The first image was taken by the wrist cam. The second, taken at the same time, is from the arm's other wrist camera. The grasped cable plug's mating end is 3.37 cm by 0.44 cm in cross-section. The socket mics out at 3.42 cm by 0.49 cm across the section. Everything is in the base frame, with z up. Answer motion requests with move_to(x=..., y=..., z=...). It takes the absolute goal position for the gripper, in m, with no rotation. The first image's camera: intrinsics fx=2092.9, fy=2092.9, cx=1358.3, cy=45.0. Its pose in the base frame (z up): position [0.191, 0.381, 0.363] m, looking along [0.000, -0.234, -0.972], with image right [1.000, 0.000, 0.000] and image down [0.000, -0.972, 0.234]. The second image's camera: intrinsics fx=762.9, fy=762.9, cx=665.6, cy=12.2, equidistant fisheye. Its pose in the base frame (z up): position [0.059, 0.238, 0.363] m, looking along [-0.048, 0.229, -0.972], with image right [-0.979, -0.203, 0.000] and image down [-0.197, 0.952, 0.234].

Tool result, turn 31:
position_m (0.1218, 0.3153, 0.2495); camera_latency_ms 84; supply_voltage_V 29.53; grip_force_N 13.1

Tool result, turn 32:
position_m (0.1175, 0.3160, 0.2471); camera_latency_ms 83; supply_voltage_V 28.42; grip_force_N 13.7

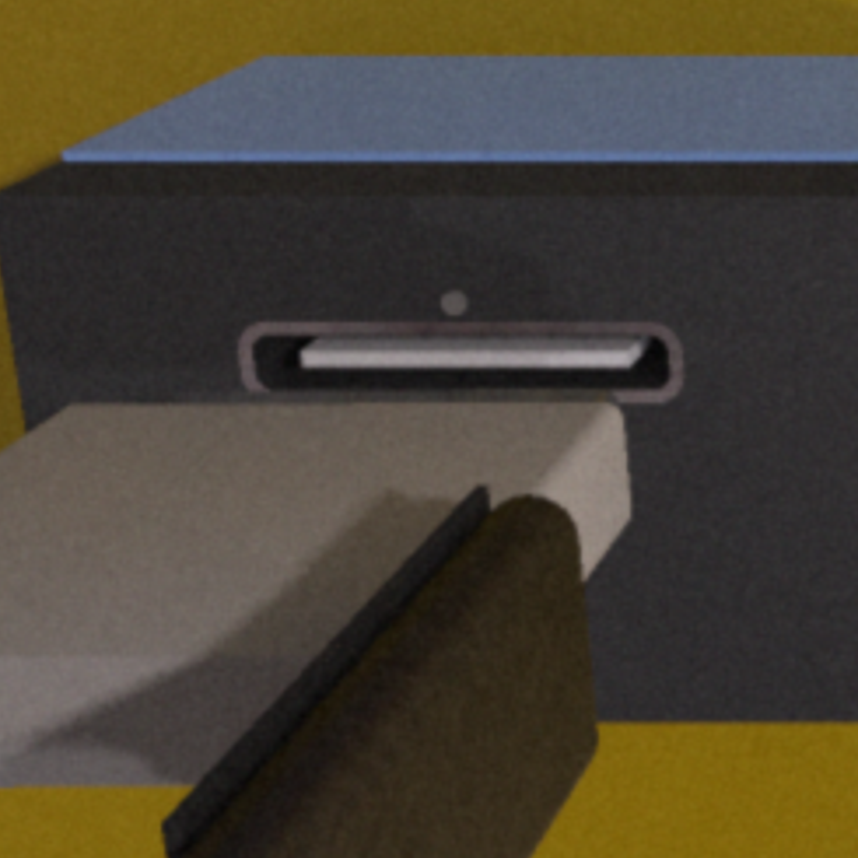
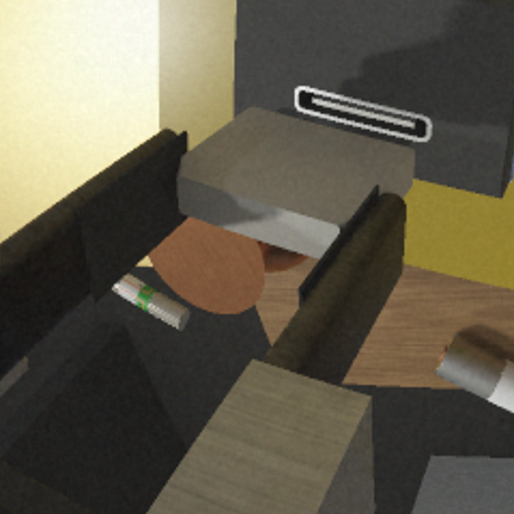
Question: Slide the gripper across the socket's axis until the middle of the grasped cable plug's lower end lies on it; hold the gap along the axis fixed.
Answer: move_to(x=0.1175, y=0.3159, z=0.2471)
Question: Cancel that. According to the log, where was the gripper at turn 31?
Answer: (0.1218, 0.3153, 0.2495)
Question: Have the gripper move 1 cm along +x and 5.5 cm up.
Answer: move_to(x=0.1275, y=0.3160, z=0.3021)
